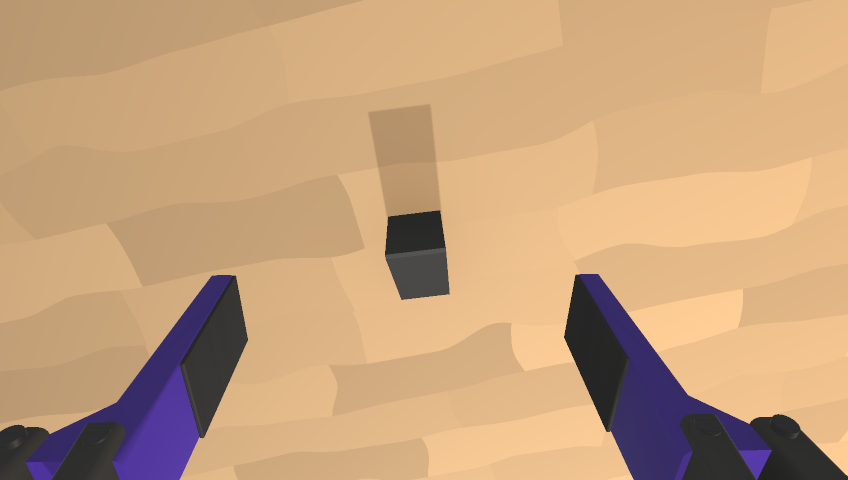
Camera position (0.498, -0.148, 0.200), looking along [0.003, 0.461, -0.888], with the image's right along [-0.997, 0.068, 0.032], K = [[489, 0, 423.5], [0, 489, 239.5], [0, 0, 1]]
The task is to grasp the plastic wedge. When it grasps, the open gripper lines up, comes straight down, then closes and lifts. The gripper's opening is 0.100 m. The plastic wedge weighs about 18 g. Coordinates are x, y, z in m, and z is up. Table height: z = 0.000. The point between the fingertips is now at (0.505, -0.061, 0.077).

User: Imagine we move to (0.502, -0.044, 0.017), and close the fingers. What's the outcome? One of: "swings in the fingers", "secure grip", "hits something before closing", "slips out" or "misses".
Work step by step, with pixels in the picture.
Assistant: Open fingertips: (302, 259) and (533, 258)
Their height above the table: 0.017 m
Way in: clear.
The fingers overlap it by 0.019 m from their tips.
Width at the pads: 0.025 m
Once gripped, the pads press on it head-on.
Weight: about 18 g
Center of mass: (418, 256), 0.003 m horizontally from the middle of where it's gripped
The pads can hold that.
Answer: secure grip
